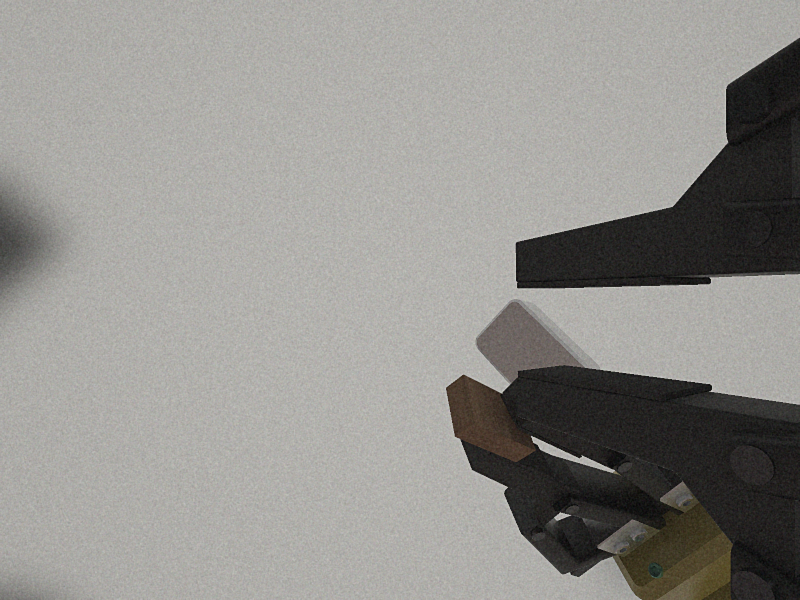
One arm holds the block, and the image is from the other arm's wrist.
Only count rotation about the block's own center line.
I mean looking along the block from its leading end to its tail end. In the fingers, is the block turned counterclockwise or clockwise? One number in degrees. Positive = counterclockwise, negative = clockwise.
-11
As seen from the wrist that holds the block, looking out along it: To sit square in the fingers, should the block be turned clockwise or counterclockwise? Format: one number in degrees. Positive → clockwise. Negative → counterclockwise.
+11
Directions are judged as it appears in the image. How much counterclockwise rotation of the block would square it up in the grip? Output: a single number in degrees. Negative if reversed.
+11
